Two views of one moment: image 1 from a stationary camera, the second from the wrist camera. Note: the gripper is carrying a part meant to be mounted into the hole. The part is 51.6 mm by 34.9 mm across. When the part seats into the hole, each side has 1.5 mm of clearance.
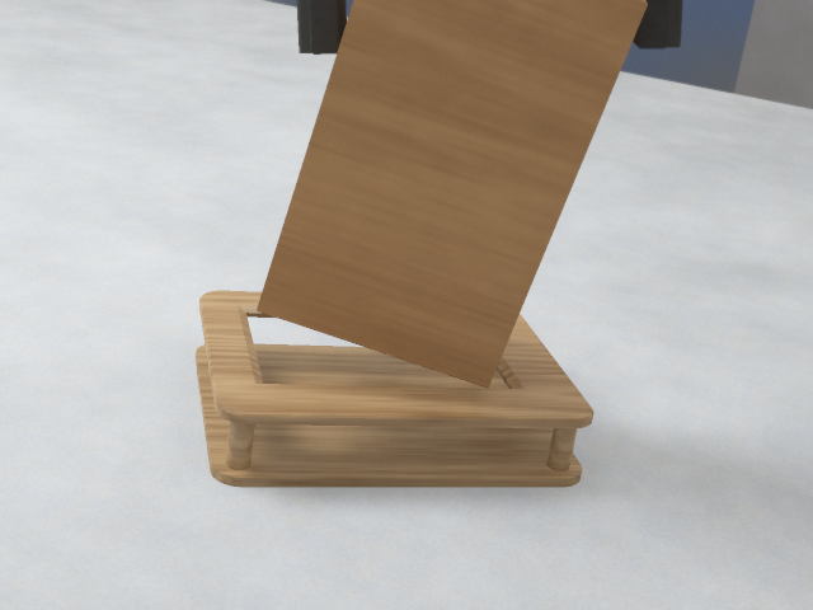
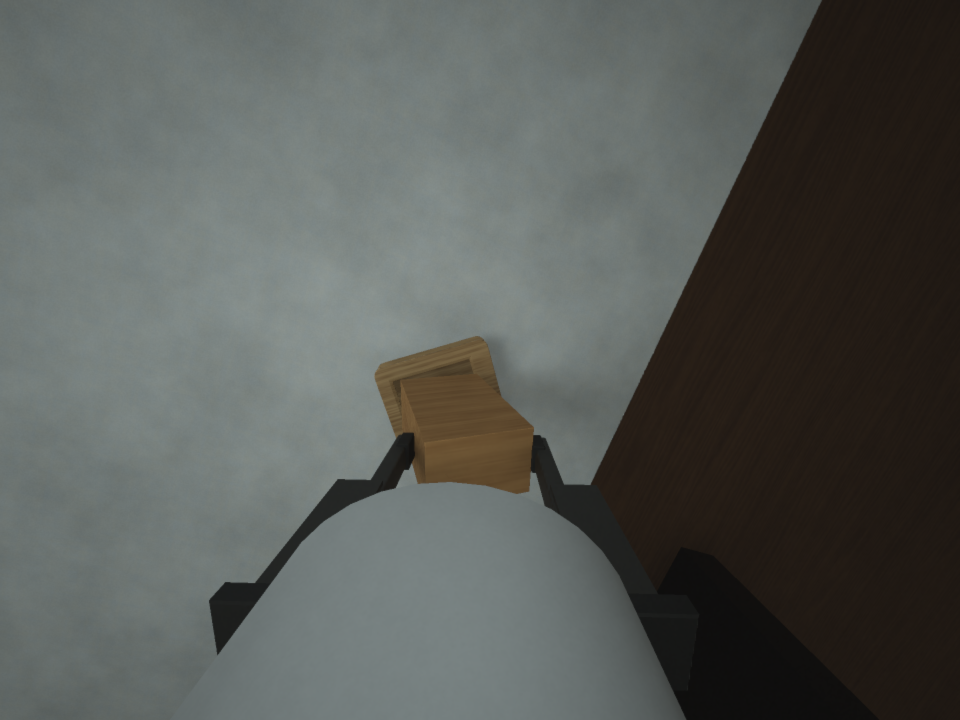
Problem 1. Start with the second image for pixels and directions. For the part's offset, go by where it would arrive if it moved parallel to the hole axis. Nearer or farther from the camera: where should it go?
nearer

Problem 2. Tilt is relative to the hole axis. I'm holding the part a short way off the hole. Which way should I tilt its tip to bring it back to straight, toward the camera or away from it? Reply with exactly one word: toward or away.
away

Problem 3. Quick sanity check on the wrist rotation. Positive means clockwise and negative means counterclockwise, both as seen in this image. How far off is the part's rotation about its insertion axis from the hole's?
15.9°

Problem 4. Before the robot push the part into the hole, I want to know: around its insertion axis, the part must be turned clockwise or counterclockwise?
Counterclockwise

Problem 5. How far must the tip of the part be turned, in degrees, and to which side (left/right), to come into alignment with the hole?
11.3 degrees, right
